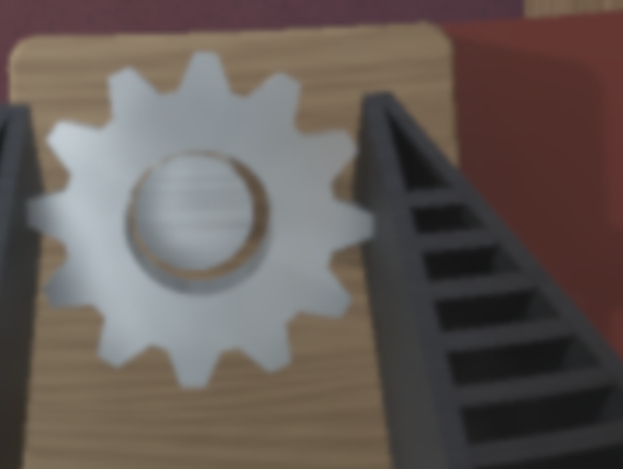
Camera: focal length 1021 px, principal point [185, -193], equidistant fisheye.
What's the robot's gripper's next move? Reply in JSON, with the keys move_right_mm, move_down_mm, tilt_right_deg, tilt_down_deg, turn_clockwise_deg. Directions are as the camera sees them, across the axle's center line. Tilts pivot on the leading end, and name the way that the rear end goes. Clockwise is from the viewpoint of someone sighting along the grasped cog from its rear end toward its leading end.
{"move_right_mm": -0.7, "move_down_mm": 0.2, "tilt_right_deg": 0, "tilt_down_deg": 0, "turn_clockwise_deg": 0}
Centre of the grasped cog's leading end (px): [199, 213]
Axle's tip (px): [193, 212]
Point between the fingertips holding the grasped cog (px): [197, 150]
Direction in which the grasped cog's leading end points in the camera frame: [0.02, 0.28, 0.96]
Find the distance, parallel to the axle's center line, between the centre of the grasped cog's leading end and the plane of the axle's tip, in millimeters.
Hard to tell when looking along the axis: about 0 to 12 mm. A look from the side would settle it.
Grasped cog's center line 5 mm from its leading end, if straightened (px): [199, 218]
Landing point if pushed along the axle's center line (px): [199, 211]
